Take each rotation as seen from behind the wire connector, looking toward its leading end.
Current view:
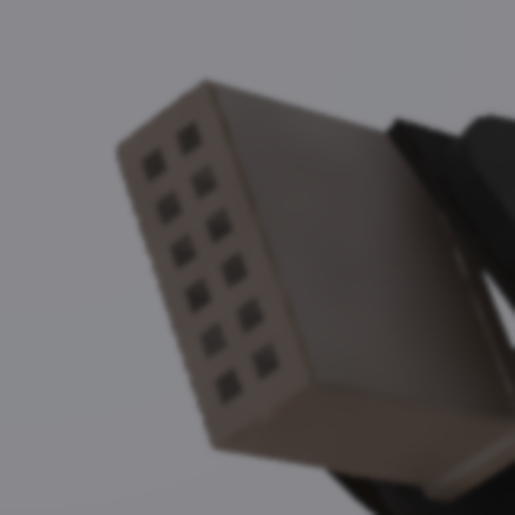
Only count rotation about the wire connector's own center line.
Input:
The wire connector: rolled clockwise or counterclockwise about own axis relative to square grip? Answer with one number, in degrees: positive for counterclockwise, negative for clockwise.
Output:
14
